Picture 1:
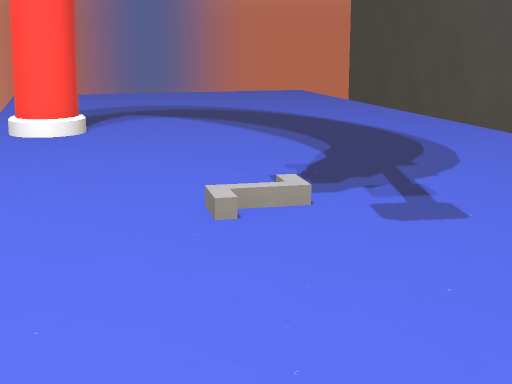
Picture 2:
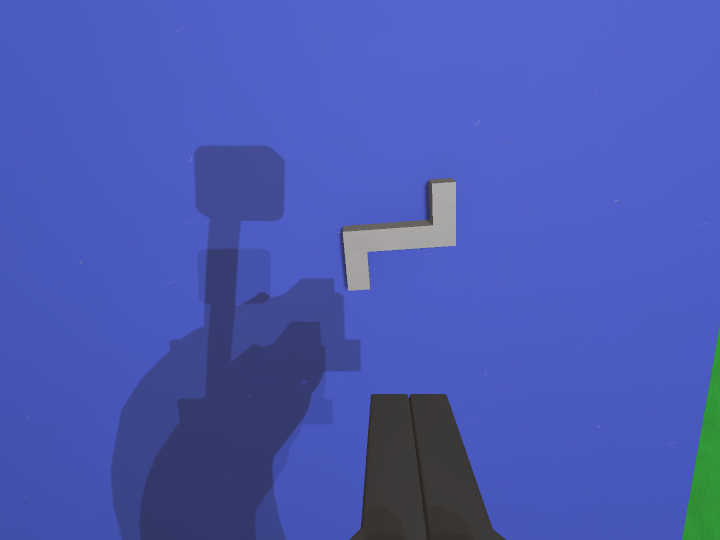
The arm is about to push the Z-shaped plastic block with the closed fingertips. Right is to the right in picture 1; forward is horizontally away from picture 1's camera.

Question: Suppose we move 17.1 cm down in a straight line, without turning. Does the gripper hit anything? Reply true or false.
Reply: false
